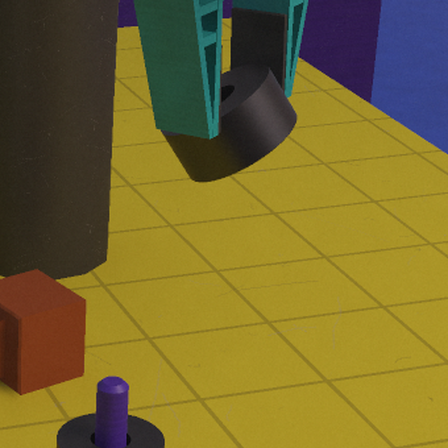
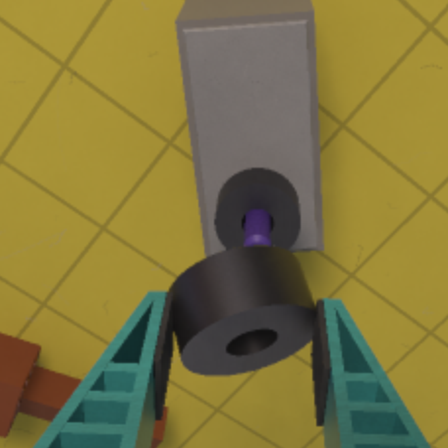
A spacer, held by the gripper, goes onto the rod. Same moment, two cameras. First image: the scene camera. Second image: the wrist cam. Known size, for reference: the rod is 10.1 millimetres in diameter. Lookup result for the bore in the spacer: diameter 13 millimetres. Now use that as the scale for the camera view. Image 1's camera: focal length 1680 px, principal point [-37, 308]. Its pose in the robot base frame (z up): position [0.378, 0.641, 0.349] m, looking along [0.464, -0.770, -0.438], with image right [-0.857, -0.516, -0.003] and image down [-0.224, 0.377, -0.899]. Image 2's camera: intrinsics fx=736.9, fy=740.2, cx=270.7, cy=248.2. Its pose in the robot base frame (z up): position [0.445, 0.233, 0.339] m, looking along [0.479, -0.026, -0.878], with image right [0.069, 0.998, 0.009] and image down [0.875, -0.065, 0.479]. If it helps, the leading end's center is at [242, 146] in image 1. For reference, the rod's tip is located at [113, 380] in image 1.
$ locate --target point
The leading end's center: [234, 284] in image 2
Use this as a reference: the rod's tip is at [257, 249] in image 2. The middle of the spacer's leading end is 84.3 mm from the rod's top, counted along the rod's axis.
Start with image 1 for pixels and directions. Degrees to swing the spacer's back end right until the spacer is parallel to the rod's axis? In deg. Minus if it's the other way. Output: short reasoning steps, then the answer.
Leading end at [242, 146]
10 mm back along its center line: [225, 117]
If it were straight, that would be at [245, 112]
The difference has a component of 19.6 px left
At about 3.62 px/mm, that's 19.6 / 3.62 = 5.4 mm
Its back end leans asin(5.4 / 10) = 33° that way, so its leading end points right
Final answer: 33
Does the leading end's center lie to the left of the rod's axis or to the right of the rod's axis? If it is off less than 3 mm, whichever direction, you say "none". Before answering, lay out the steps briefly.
Leading end at [242, 146], rod at [113, 380]
Gap along the axis ≈ 84.3 mm
Pushed straight on, it lands at [223, 407]
Its miss has a component of 111.6 px right
Scale that way ≈ 3.27 px/mm
Offset = 111.6 / 3.27 = 34.1 mm
Final answer: Right
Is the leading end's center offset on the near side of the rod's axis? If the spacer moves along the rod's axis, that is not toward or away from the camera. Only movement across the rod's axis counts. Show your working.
Image 1: leading end at [242, 146], rod at [113, 380]
Image 2: leading end at [234, 284], rod at [257, 249]
Let g be the gap along the axis, d the offset away from image 1's camera, and s the offset to the right in image 1
s ≈ 34.2 mm
In image 1 it looks 67.7 mm out along the axis: 0.88 g + 0.47 d - 0.02 s = 67.7
In image 2 it looks -5.5 mm across the axis (right is positive): -0.88 d - 0.48 s = -5.5
Solving: g = 84.3 mm, d = -12.4 mm
Final answer: Yes
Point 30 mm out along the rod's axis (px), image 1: [116, 294]
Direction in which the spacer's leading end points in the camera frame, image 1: [0.54, 0.77, 0.32]
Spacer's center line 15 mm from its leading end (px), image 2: [250, 337]
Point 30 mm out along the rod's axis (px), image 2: [256, 291]
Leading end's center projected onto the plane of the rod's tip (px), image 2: [243, 158]
